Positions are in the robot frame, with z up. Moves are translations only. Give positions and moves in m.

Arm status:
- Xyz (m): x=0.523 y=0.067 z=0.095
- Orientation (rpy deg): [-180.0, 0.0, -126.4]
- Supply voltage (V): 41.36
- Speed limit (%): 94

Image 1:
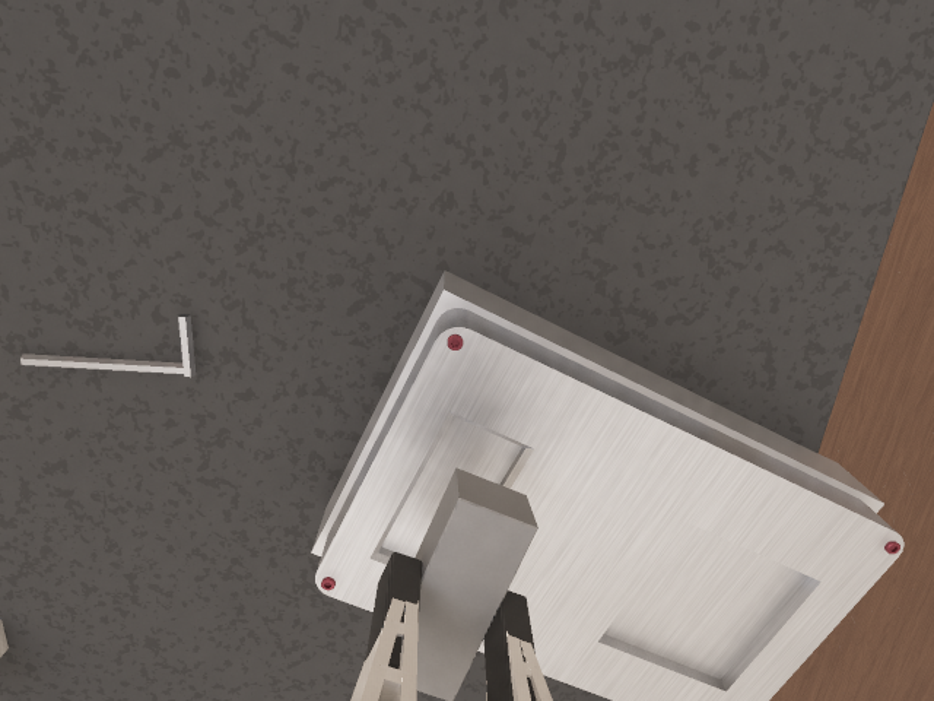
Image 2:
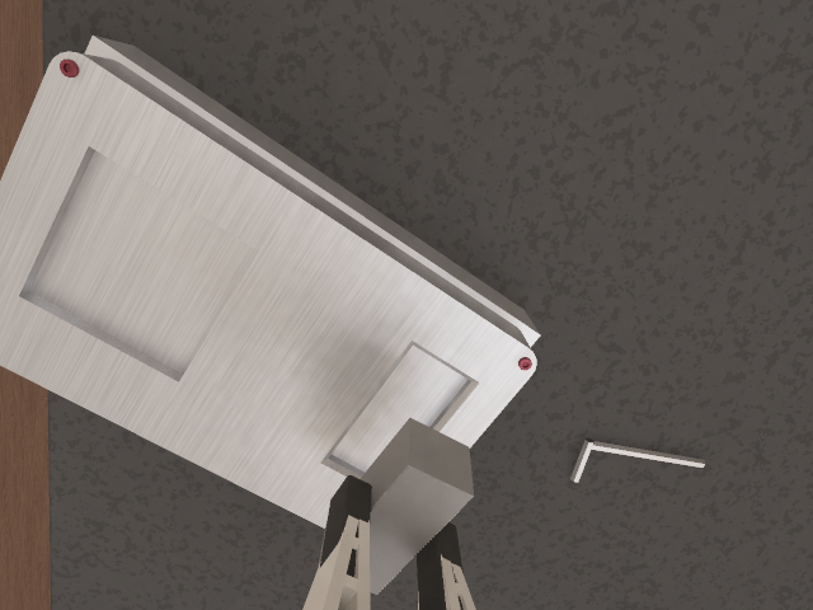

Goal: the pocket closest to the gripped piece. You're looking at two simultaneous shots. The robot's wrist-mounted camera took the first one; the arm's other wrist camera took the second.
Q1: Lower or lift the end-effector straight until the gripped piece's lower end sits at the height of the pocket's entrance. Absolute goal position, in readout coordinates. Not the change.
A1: x=0.523 y=0.067 z=0.063
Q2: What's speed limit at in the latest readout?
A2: 94%
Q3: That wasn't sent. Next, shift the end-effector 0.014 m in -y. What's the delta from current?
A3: x=0.000 y=-0.014 z=0.000
